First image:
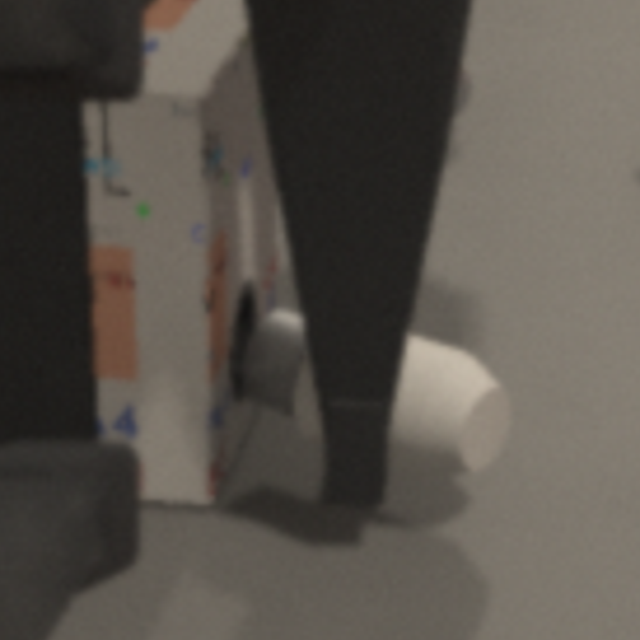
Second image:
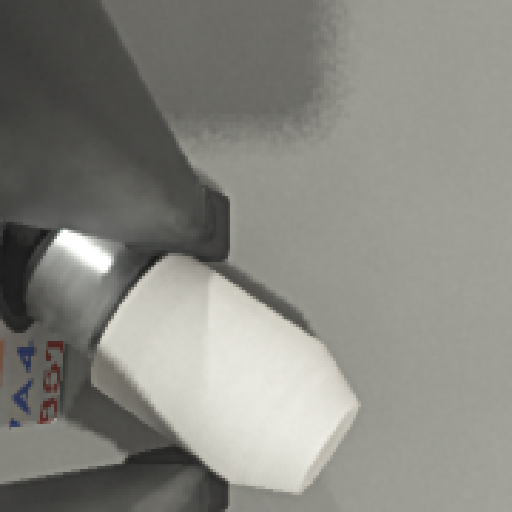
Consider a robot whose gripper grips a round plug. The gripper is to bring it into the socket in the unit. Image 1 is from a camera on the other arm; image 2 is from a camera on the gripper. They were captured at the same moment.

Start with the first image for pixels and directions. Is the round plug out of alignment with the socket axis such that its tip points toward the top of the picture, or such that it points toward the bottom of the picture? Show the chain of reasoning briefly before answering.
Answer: Tip at (260, 354)
30 mm back along its center line: (424, 408)
If it were straight, that would be at (459, 369)
The difference has a component of 40.7 px toward the bottom of the picture
At about 6.83 px/mm, that's 40.7 / 6.83 = 6.0 mm
Its tail end leans asin(6.0 / 30) = 12° that way, so its tip points toward the top of the picture
Answer: up
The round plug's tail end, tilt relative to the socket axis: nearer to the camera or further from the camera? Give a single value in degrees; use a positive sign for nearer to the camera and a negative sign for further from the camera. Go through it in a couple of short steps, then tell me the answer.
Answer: If it were straight, the round plug would be seen about 79° from end-on
It's seen about 55° from end-on
Its tail end leans 79 - 55 = 24° nearer to the camera, so its tip points further from the camera
Answer: 24
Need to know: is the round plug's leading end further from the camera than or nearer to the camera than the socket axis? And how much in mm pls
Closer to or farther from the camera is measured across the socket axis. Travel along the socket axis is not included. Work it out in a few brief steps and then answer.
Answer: The first image: tip at (260, 354), socket at (244, 341)
The second image: tip at (51, 256), socket at (26, 253)
Let g be the gap along the axis, d the offset away from the first image's camera, and s the offset downward in the first image
s ≈ 1.7 mm
In the first image it looks 2.6 mm out along the axis: 0.98 g + 0.2 d = 2.6
In the second image it looks 0.0 mm across the axis (down is positive): -0.86 d + 0.5 s = 0.0
Solving: g = 2.5 mm, d = 1.0 mm
Answer: 1.0 mm further
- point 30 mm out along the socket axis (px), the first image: (443, 357)
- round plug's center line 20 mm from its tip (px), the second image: (182, 348)
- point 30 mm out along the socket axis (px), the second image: (268, 277)
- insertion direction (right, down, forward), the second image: [-0.99, -0.11, 0.03]
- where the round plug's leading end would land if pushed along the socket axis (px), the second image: (32, 254)
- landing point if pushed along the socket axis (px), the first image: (244, 352)
